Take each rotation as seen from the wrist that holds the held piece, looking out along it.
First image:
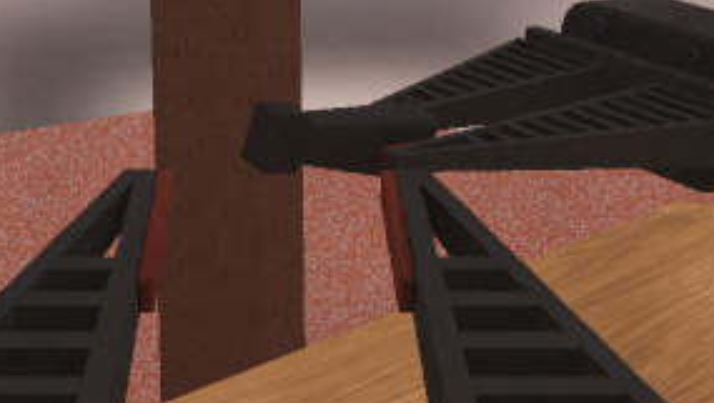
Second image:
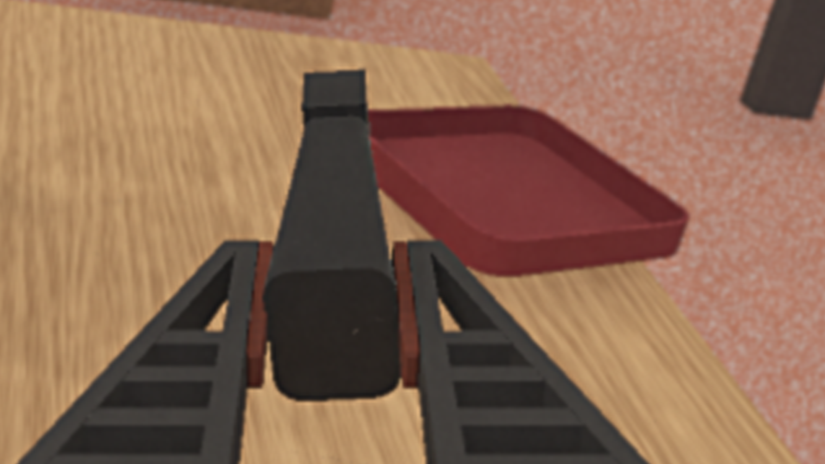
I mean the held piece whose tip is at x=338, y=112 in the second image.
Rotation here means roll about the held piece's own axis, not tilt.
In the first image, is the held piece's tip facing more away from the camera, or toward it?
Toward

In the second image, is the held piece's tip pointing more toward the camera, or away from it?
Away

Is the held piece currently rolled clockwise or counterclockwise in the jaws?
Counterclockwise
